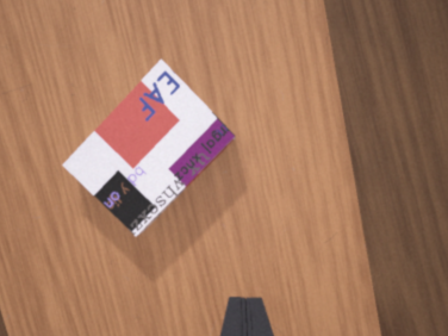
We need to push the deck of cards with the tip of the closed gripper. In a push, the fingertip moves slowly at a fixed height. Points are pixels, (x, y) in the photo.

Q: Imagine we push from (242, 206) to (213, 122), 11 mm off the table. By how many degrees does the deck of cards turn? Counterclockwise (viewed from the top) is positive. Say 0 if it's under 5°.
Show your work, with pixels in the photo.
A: In the photo, it goes mostly up.
The center of mass is at (151, 151).
The push's line passes right of the center of mass.
Pushing up, right of the center of mass, turns it counterclockwise.
Answer: 23
